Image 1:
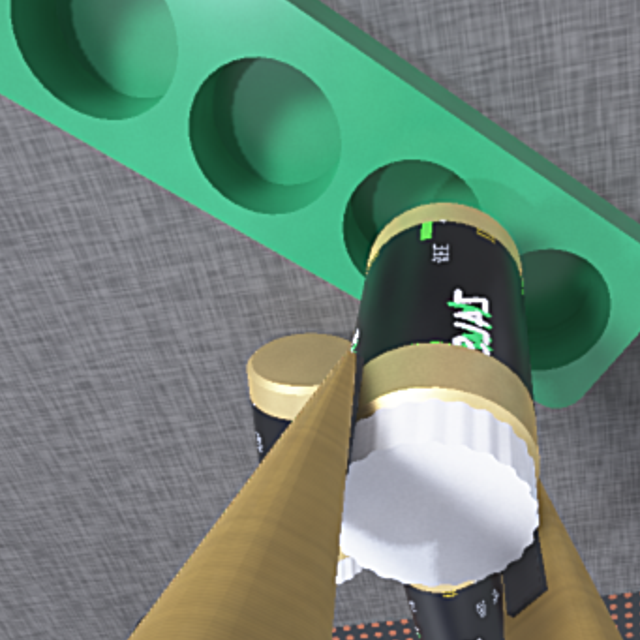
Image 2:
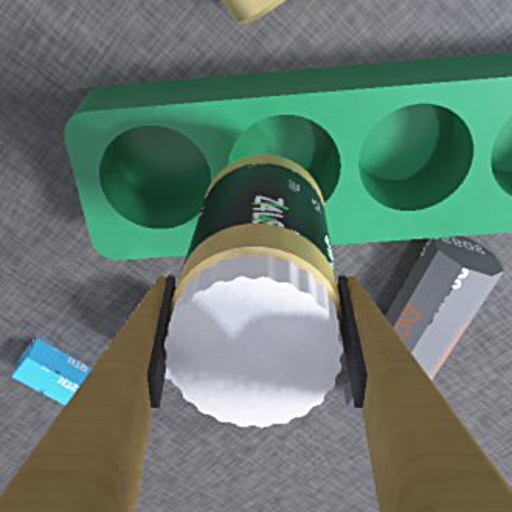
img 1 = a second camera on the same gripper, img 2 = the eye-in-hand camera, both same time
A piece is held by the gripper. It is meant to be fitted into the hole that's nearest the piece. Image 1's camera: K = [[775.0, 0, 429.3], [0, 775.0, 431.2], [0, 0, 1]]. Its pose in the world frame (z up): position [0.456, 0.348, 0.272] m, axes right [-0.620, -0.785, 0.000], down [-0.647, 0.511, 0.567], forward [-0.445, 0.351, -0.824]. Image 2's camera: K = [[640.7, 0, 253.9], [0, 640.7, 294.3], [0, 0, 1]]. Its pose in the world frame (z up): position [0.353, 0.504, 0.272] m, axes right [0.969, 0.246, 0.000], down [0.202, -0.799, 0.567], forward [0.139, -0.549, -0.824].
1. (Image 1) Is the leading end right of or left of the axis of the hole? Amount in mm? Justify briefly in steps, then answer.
Leading end at [444, 271], hole at [413, 232]
Gap along the axis ≈ 27.8 mm
Pushed straight in, it lands at [443, 237]
Its miss has a component of 29.7 px right
Scale that way ≈ 3.13 px/mm
Offset = 29.7 / 3.13 = 9.5 mm
Answer: 9.5 mm right
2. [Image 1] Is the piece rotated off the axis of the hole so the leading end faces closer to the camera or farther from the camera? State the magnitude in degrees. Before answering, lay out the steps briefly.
If it were straight, the piece would be seen about 23° from end-on
It's seen about 30° from end-on
Its back end leans 30 - 23 = 7° farther from the camera, so its leading end points closer to the camera
Answer: 7° closer
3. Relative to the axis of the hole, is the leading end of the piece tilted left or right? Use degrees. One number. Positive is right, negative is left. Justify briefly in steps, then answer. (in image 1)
Leading end at [444, 271]
50 mm back along its center line: [439, 375]
If it were straight, that would be at [447, 355]
The difference has a component of 8.4 px left
At about 4.18 px/mm, that's 8.4 / 4.18 = 2.0 mm
Its back end leans asin(2.0 / 50) = 2° that way, so its leading end points right
Answer: 2
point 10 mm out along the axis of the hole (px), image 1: [413, 243]
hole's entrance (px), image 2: [284, 170]
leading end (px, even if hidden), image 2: [263, 211]
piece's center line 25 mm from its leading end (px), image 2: [261, 238]
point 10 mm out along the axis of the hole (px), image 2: [285, 180]
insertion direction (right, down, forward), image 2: [0.00, -0.57, 0.82]
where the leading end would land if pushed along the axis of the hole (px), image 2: [263, 180]
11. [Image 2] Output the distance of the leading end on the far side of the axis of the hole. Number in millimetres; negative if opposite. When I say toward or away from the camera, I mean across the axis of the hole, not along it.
3.8
